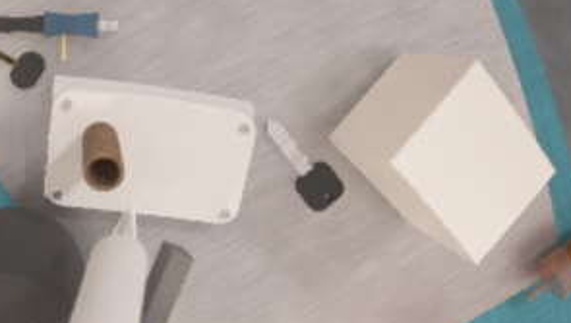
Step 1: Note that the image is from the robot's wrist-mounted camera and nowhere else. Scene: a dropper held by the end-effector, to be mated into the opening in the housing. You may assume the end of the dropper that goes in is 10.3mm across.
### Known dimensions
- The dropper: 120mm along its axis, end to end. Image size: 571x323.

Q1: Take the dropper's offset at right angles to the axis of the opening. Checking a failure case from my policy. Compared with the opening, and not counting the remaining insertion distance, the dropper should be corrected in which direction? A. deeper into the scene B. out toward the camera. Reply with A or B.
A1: B
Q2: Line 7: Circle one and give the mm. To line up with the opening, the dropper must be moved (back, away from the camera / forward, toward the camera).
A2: Forward, toward the camera, 11.5 mm
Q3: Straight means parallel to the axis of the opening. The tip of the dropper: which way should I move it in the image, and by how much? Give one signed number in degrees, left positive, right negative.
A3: 9°
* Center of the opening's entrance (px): (103, 172)
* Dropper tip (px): (131, 204)
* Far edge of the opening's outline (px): (106, 187)
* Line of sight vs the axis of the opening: 19 deg
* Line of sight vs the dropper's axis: 22 deg
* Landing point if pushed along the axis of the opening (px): (130, 199)
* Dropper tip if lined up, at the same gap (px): (104, 176)
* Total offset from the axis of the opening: 1.39 cm
